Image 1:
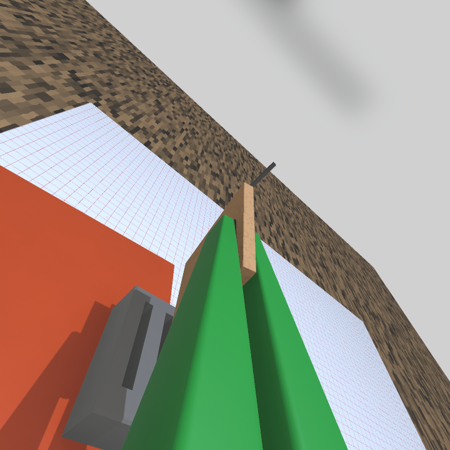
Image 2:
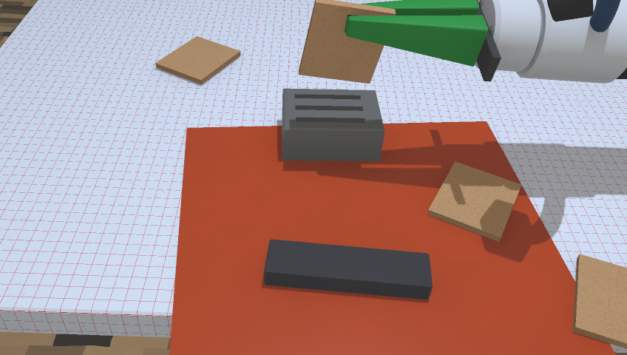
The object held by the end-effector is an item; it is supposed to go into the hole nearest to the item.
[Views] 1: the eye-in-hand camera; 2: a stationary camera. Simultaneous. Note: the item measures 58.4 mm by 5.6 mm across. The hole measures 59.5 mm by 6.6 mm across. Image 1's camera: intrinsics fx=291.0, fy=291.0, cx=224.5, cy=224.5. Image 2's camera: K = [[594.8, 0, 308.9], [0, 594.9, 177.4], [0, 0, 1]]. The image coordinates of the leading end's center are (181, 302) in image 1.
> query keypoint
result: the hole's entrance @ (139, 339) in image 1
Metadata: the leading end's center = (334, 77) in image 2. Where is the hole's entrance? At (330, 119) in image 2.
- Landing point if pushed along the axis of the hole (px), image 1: (139, 339)
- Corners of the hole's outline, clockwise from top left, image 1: (145, 301), (153, 305), (132, 390), (121, 386)
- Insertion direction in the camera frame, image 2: [-0.05, 0.75, 0.66]
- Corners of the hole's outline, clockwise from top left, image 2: (295, 117), (364, 118), (365, 122), (295, 121)
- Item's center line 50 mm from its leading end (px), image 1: (225, 247)
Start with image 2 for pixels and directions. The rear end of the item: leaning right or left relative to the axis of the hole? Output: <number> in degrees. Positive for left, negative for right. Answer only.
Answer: -9
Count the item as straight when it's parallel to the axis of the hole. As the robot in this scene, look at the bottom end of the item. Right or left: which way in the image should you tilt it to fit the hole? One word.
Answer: right
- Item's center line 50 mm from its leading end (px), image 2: (349, 27)
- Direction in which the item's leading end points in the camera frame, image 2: [-0.19, 0.59, 0.78]
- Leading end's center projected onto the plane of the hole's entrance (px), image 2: (330, 120)
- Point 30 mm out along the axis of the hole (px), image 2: (333, 90)
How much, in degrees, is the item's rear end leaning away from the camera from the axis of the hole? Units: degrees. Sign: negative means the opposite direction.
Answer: -11
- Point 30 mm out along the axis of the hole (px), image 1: (168, 314)
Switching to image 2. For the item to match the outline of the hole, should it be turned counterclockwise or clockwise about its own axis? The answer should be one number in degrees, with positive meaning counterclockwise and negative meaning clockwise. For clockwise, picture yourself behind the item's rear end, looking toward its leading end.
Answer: 0
